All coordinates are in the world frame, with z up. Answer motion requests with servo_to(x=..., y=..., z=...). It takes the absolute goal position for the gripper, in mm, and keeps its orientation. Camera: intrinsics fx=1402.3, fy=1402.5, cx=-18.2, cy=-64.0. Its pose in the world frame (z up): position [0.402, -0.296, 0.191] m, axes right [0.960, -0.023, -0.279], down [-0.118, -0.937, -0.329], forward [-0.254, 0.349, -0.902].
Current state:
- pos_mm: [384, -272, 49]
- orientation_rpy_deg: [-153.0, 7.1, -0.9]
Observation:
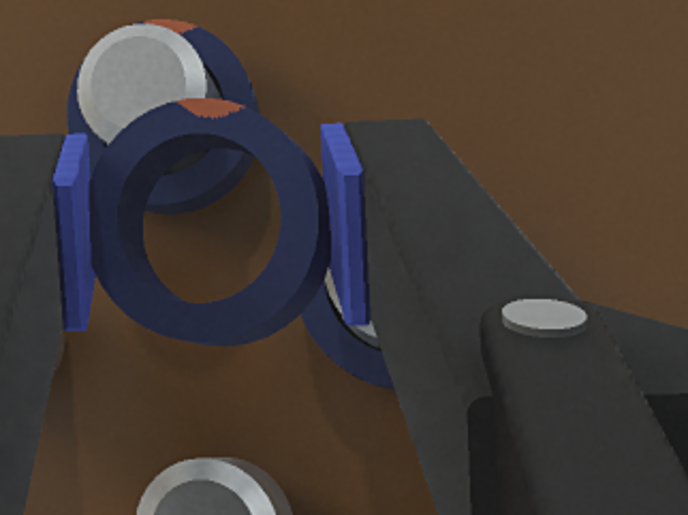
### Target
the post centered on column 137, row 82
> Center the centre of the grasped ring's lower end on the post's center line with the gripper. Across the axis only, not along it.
servo_to(x=375, y=-254, z=49)

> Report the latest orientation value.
[-153.0, 7.1, -0.9]

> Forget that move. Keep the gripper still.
servo_to(x=384, y=-272, z=49)
